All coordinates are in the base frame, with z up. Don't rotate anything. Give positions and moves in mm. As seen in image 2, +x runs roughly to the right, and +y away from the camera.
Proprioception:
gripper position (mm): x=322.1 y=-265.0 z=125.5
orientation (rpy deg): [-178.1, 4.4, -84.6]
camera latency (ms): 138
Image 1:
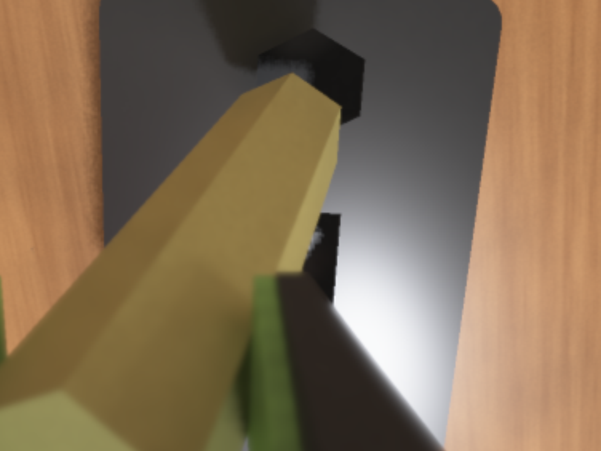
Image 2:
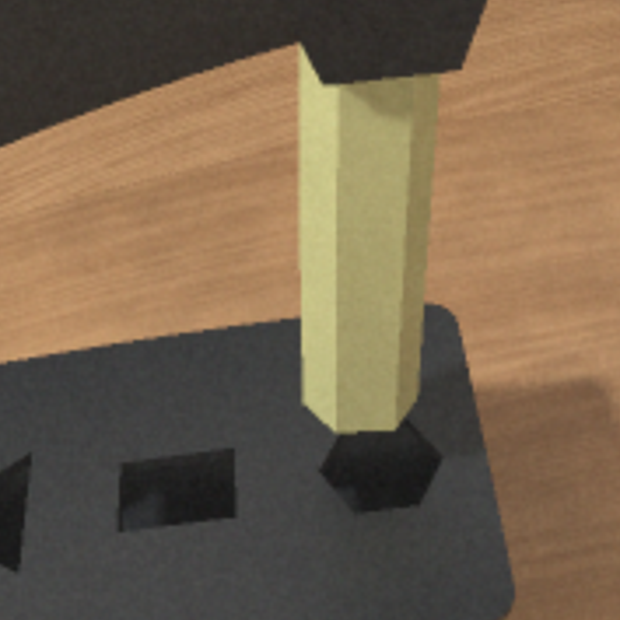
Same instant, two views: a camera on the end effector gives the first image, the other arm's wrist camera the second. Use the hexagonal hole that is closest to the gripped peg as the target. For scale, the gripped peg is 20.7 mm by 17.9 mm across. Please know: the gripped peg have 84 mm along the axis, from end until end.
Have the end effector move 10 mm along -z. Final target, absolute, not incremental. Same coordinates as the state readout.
x=322.1 y=-265.0 z=115.5
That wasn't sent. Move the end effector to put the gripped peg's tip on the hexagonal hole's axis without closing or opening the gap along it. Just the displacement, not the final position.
x=3.0 y=-4.3 z=0.0
